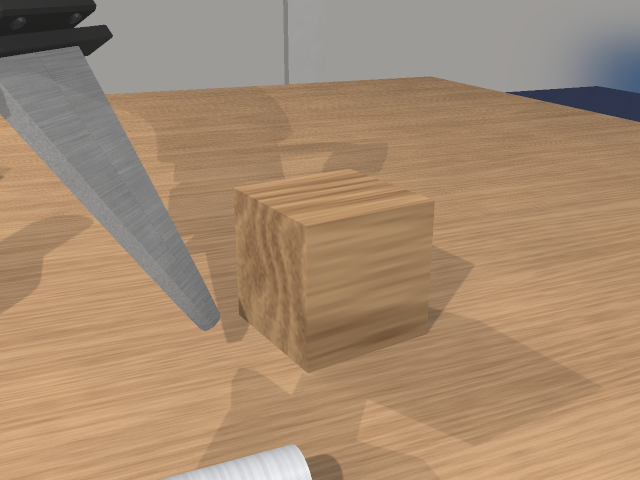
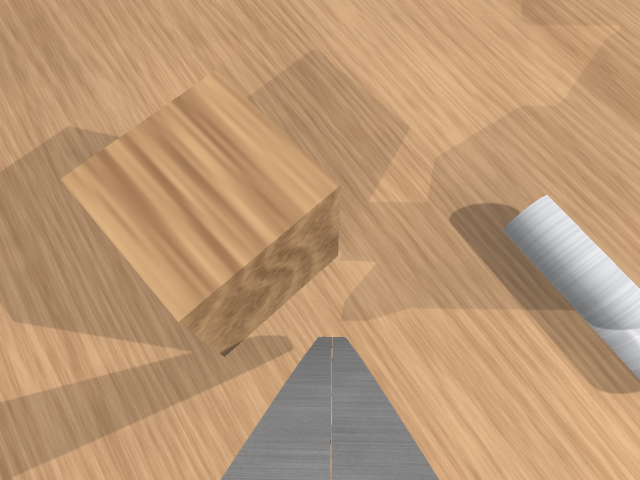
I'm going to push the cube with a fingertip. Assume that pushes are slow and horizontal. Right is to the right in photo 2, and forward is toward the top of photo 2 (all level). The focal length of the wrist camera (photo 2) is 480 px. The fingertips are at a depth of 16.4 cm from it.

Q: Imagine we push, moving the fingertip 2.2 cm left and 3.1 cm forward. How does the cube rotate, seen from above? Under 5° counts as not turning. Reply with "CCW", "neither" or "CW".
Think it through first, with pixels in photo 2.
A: The push goes from (332, 342) to (271, 258).
In photo 2, it goes mostly up.
The center of mass is at (220, 223). Projected to the push's height, it's at (228, 238).
The push's line passes right of the center of mass.
Pushing up, right of the center of mass, turns it counterclockwise.
Answer: CCW

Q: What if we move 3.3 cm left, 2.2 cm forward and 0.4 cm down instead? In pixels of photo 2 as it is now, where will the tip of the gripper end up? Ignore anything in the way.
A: (241, 284)

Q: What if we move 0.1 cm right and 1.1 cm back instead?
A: (334, 374)

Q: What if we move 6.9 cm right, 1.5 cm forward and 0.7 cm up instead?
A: (536, 293)

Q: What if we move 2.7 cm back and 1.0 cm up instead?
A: (332, 426)

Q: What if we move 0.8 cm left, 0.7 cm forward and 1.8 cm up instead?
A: (305, 308)

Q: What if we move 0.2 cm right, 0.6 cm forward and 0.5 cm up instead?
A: (338, 323)

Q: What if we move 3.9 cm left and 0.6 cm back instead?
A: (216, 360)
